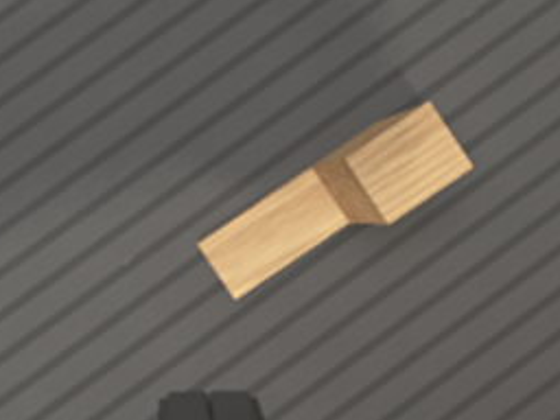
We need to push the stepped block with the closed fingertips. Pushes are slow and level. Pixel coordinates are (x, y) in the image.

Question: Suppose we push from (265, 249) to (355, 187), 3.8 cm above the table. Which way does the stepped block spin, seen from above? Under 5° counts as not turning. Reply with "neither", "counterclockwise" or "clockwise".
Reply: neither
